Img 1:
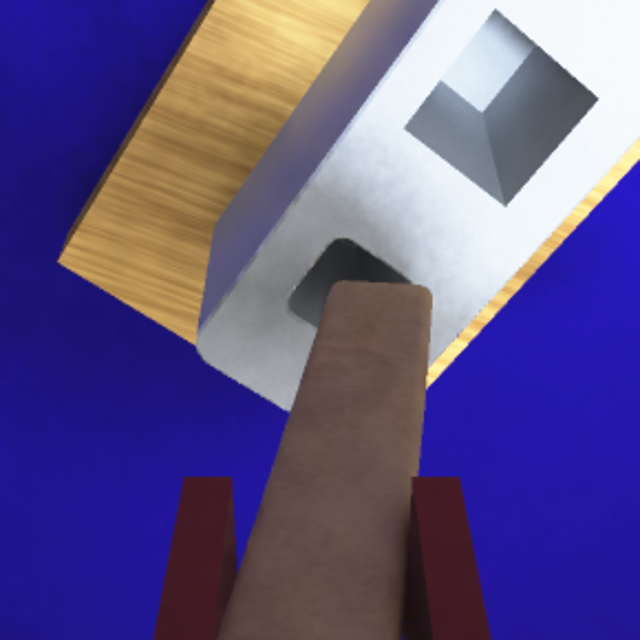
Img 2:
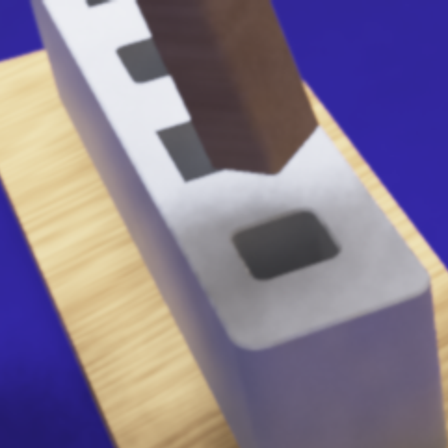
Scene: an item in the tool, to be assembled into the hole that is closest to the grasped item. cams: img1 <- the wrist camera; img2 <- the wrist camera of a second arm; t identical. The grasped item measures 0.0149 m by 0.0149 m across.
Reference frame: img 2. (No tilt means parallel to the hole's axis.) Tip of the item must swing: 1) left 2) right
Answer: 1
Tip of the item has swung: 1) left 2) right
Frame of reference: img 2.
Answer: 2
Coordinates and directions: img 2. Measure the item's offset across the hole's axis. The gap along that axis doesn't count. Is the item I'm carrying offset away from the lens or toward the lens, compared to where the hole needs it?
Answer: It's offset away from the lens.
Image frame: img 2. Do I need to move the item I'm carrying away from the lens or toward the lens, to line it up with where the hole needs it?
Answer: I need to move it toward the lens.
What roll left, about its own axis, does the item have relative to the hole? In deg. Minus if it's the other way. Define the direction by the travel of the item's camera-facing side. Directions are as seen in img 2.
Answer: -36
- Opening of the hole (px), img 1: (349, 298)
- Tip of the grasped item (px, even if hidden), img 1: (379, 330)
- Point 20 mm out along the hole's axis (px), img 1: (351, 366)
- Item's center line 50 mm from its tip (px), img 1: (347, 492)
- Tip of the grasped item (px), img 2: (267, 148)
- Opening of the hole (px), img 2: (284, 242)
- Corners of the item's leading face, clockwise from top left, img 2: (258, 121), (318, 127), (277, 176), (216, 169)
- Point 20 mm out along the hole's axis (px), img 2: (266, 145)
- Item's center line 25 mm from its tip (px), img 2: (211, 20)
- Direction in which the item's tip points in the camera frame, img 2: [0.28, 0.68, 0.68]
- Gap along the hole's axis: 16 mm
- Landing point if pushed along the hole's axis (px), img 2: (281, 224)
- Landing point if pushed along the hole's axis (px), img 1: (376, 278)
